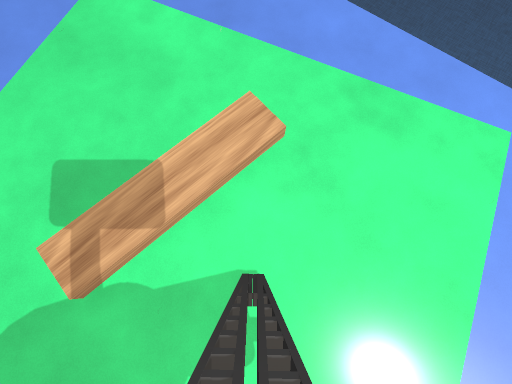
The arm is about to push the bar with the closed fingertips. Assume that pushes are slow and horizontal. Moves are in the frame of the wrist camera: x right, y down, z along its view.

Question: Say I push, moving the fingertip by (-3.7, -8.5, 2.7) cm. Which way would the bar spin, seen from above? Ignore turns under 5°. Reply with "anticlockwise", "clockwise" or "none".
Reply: anticlockwise

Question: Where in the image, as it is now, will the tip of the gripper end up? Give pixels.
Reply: (199, 143)

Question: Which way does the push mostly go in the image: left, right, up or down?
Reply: up
